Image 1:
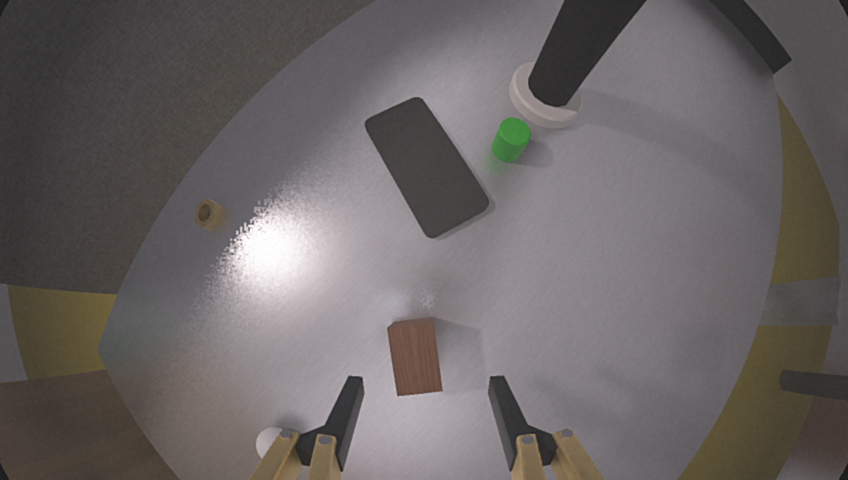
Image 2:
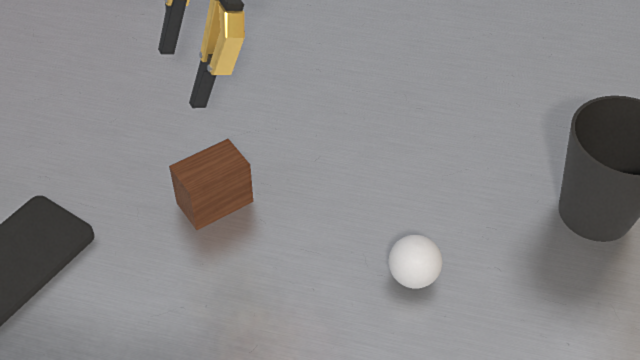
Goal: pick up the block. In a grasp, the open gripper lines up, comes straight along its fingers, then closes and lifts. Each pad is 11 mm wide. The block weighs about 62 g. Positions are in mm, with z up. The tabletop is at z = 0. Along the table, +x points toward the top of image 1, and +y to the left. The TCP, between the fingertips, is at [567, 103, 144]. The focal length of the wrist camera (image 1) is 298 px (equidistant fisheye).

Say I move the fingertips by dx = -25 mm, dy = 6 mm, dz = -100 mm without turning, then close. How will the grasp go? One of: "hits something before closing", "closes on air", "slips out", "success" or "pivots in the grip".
success

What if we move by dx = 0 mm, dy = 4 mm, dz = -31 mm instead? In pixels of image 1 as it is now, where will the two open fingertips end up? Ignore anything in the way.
[367, 368] and [470, 369]

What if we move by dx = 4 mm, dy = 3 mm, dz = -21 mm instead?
[366, 365] and [476, 366]
